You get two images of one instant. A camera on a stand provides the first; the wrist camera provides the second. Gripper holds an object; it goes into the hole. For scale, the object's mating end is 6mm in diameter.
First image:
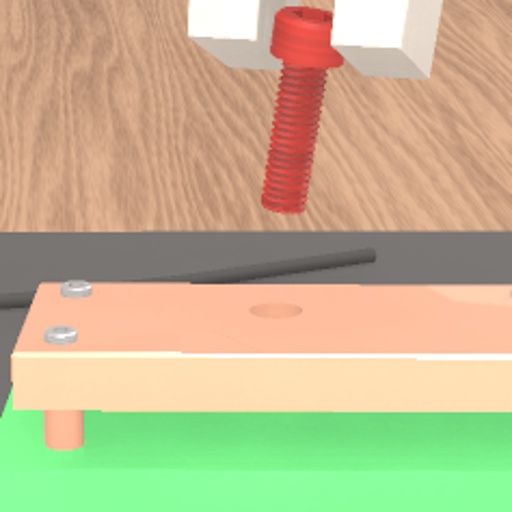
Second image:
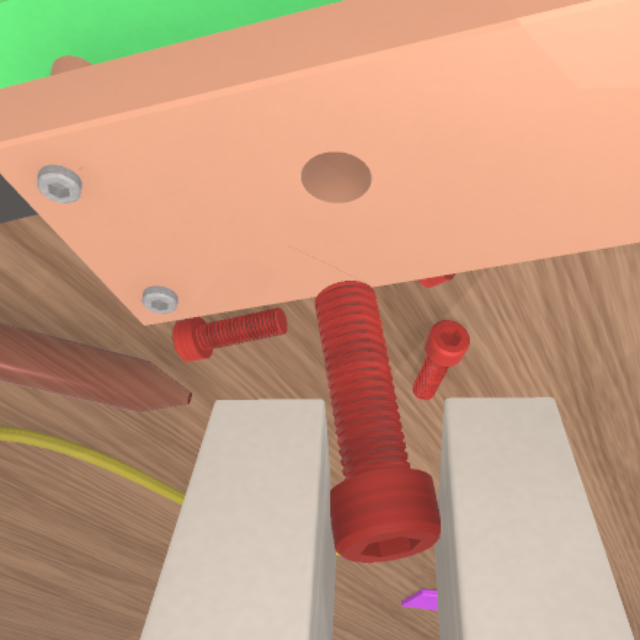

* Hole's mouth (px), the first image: [275, 310]
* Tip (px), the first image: [282, 206]
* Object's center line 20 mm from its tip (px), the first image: [307, 53]
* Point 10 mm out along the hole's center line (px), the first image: [275, 235]
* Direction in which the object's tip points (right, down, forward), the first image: [-0.17, 0.89, 0.42]
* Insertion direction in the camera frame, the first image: [-0.01, 0.93, 0.36]
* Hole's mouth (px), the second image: [336, 178]
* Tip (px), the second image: [344, 298]
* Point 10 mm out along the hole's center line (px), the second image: [334, 262]
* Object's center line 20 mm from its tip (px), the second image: [381, 495]
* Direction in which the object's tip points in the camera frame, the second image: [-0.17, -0.93, 0.32]
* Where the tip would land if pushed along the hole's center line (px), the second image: [346, 180]
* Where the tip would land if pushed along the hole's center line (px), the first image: [282, 311]
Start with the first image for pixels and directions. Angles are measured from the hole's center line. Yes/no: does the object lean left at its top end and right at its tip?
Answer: no
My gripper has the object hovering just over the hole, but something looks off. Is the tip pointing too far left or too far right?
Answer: Too far left.
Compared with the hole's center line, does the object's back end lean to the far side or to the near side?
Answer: Near side
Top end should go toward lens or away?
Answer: away
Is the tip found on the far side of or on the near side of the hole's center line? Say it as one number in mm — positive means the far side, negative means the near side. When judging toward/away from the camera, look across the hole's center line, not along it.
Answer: -0.5
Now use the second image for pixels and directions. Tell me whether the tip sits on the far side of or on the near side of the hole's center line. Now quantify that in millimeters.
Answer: Far side, 0.2 mm
